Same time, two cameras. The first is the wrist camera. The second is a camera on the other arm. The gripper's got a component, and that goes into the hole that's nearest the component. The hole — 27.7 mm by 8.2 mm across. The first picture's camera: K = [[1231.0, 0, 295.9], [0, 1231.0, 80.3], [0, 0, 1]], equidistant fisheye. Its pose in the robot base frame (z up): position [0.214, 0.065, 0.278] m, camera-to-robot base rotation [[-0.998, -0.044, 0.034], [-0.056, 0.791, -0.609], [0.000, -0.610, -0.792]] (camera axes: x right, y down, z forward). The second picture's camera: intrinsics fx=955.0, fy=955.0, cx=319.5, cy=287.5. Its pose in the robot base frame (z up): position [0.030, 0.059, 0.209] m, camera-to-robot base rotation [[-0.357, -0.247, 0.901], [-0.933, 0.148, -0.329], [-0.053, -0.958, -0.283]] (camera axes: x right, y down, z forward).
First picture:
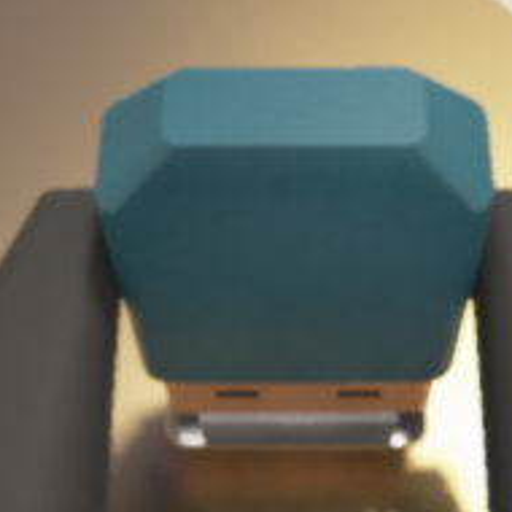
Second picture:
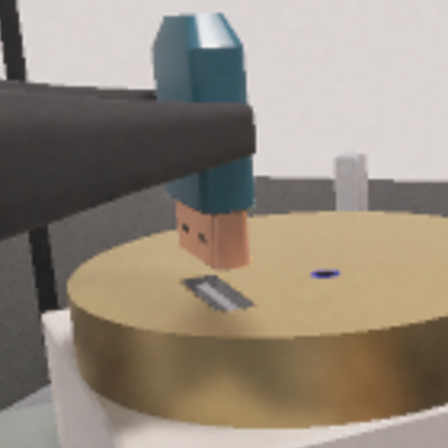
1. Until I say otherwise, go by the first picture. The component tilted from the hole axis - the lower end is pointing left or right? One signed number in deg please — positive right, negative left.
1
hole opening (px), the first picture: [298, 410]
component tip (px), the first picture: [298, 380]
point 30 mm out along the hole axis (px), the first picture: [298, 280]
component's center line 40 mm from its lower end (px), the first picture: [294, 167]
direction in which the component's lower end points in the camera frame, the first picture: [0.01, 0.61, 0.79]
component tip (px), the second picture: [213, 255]
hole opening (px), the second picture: [216, 292]
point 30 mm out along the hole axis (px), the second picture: [204, 149]
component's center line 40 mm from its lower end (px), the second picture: [195, 56]
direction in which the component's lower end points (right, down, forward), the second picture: [0.06, 0.96, 0.27]
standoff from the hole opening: 8.1 mm
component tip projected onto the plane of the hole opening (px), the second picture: [216, 292]
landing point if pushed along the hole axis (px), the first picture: [298, 410]
